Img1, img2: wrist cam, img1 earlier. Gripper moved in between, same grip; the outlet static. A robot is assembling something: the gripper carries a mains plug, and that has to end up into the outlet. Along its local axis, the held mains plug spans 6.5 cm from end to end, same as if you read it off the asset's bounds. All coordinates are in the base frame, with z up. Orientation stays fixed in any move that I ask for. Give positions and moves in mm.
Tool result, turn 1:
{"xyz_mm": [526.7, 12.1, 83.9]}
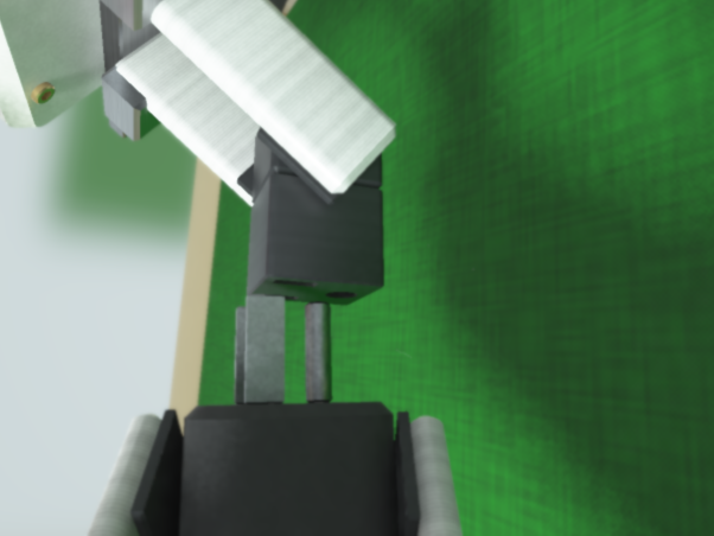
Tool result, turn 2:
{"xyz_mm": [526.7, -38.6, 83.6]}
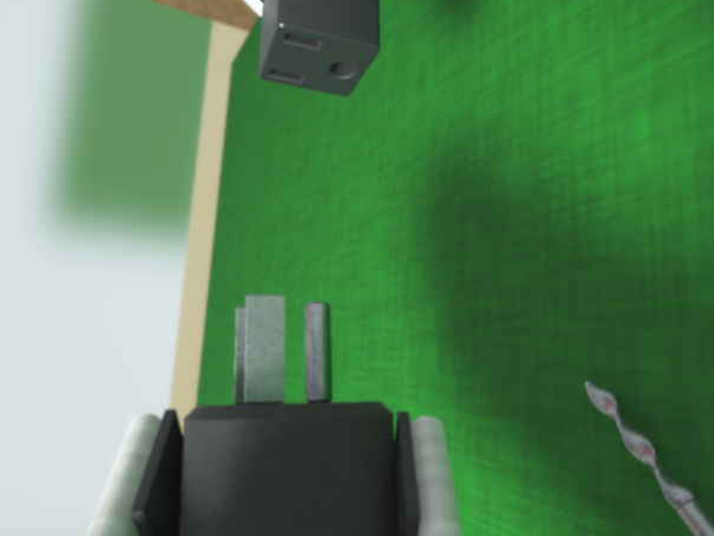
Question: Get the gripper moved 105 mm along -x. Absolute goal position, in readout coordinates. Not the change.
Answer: [421.7, -38.6, 83.6]
